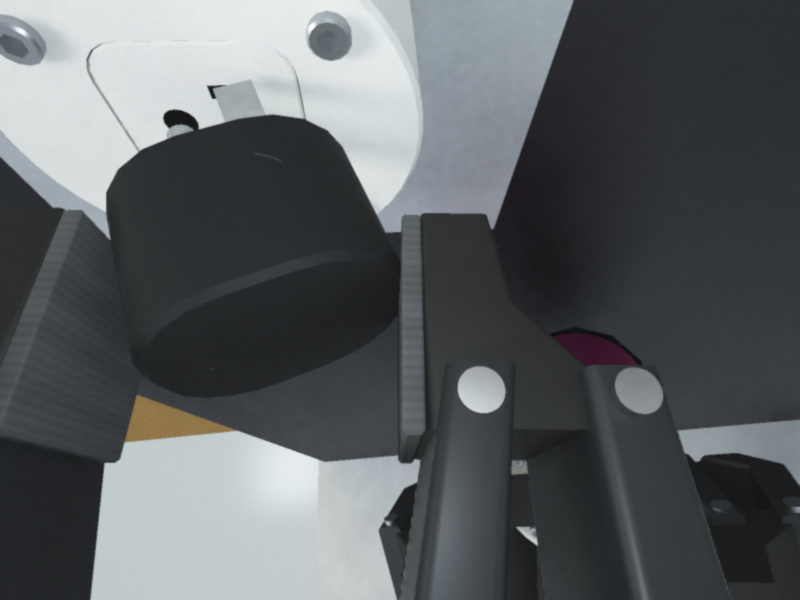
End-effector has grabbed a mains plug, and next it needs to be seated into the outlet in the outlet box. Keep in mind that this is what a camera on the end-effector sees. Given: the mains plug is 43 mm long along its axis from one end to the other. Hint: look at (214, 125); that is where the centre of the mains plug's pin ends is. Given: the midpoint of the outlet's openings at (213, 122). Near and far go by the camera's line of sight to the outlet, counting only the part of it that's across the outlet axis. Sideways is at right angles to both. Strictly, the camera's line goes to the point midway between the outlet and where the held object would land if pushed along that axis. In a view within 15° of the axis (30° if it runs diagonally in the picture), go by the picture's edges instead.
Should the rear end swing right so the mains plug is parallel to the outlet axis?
no
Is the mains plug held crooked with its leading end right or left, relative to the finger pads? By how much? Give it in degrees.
left, 23°
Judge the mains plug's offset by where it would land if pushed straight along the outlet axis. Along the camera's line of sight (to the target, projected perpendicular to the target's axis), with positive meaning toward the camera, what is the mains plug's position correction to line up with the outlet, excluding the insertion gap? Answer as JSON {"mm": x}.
{"mm": -3}
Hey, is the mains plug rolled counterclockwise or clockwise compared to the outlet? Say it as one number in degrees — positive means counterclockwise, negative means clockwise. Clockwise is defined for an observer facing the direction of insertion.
0
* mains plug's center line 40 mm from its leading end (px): (280, 316)
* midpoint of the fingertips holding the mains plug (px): (265, 259)
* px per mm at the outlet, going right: 6.0
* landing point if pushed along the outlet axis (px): (217, 109)
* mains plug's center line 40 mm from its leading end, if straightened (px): (178, 337)
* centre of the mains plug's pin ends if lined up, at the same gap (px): (211, 137)
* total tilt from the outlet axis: 20°
